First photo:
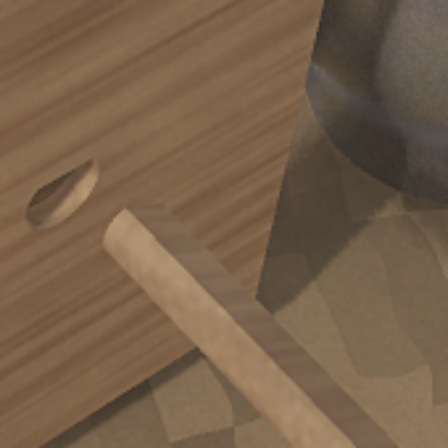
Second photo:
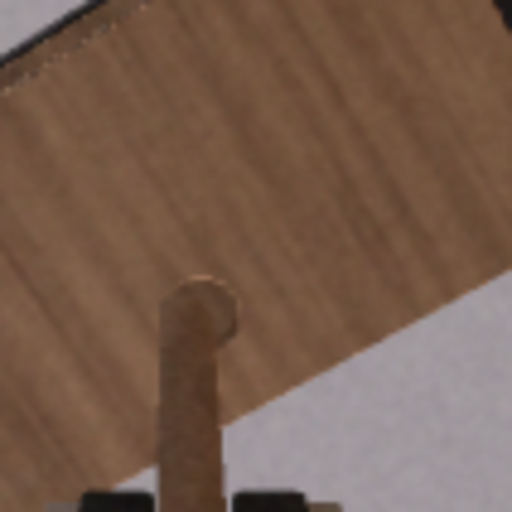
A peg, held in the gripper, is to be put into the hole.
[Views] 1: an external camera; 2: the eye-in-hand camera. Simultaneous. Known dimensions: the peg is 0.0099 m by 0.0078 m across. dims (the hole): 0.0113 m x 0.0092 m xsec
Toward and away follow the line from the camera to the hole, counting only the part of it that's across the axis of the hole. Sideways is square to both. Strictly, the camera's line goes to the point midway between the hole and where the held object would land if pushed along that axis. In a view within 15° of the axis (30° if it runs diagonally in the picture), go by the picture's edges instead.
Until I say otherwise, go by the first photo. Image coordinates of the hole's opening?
[62, 193]

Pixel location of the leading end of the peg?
[133, 222]

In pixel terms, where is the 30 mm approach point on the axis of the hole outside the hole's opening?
[214, 347]

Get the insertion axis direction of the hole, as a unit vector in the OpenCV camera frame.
[-0.65, -0.60, 0.46]

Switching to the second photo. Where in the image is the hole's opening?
[202, 315]

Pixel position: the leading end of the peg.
[179, 328]

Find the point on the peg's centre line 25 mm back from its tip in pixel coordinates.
[181, 403]

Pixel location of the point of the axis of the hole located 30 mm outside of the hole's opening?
[204, 397]

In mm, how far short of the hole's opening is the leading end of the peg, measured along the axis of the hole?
10.0 mm

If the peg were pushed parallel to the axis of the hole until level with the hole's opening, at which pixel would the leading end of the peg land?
[180, 303]

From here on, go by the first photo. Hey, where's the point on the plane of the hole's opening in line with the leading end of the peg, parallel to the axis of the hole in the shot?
[83, 172]

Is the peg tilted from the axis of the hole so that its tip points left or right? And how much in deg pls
1 degree right

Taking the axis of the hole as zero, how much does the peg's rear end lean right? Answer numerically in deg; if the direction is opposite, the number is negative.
-1

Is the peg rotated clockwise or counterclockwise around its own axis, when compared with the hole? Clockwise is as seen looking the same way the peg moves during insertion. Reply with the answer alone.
clockwise

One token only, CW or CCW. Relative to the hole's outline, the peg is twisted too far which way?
CW
